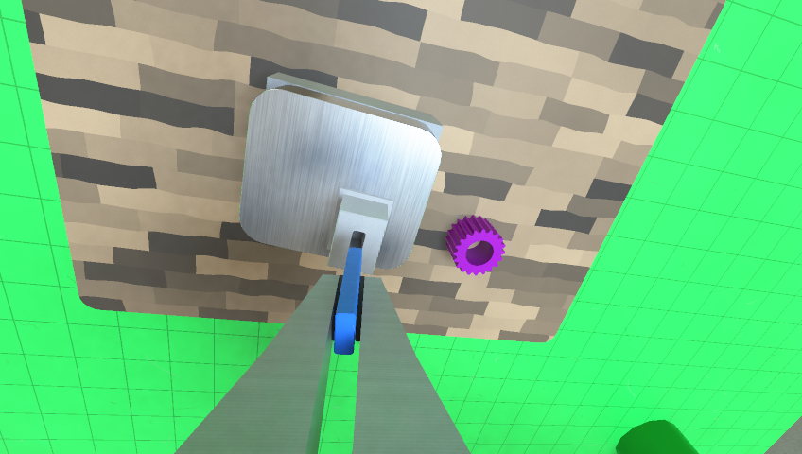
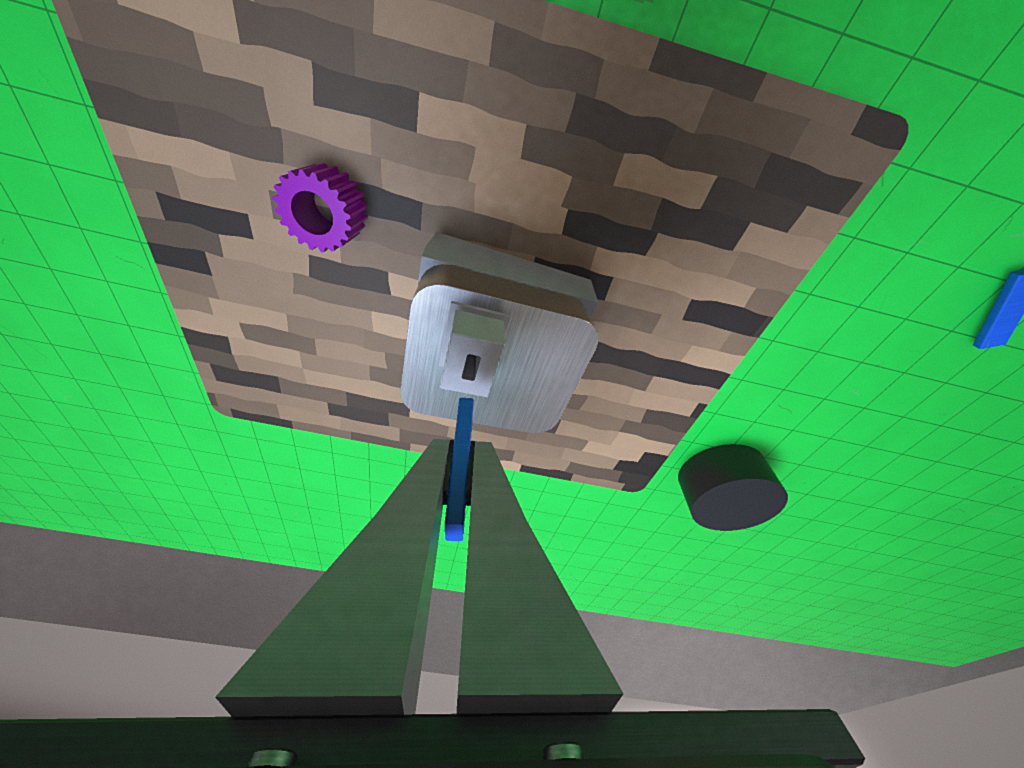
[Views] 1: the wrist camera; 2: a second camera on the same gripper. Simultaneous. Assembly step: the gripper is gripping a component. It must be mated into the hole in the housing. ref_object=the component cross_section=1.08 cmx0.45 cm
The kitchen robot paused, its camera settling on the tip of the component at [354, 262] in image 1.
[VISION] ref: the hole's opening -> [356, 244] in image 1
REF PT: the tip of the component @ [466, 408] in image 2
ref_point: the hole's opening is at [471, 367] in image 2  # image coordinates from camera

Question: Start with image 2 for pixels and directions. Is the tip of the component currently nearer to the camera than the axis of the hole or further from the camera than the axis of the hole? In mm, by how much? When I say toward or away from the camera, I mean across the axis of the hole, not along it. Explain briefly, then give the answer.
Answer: Image 2: leading end at [466, 408], hole at [471, 367]
Image 1: leading end at [354, 262], hole at [356, 244]
Let g be the gap along the axis, d the offset away from image 2's camera, and s the offset to the right in image 2
s ≈ -0.5 mm
In image 2 it looks 12.9 mm out along the axis: 0.59 g + 0.81 d = 12.9
In image 1 it looks 5.9 mm out along the axis: 0.48 g - 0.88 d + 0.05 s = 5.9
Solving: g = 17.8 mm, d = 3.0 mm
Answer: further, 3.0 mm
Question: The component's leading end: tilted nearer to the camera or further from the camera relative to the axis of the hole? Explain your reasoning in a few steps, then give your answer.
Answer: If it were straight, the component would be seen about 43° from end-on
It's seen about 50° from end-on
Its tail end leans 50 - 43 = 7° further from the camera, so its leading end points nearer to the camera
Answer: nearer
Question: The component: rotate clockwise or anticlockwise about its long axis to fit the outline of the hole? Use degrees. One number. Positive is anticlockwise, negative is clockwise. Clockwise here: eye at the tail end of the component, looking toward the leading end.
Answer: -10
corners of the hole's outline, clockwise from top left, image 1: [353, 229], [366, 232], [359, 258], [346, 255]
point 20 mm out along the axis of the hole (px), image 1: [352, 273]
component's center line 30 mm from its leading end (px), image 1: [347, 312]
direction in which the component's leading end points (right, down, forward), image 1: [-0.06, -0.31, 0.95]
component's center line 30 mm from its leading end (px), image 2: [457, 496]
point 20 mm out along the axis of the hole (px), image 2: [467, 406]
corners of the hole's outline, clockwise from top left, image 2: [467, 353], [481, 356], [474, 381], [460, 378]
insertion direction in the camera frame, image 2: [-0.04, -0.64, 0.77]
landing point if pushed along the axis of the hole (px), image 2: [469, 374]
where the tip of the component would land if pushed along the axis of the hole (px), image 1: [358, 237]
